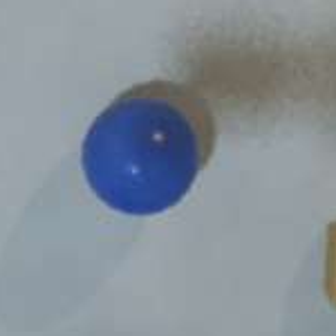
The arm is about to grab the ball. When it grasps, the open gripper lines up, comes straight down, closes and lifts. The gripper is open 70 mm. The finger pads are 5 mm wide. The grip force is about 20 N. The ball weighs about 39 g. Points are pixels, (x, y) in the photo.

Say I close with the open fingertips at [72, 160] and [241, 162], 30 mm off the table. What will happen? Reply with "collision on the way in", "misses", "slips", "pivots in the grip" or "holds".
holds
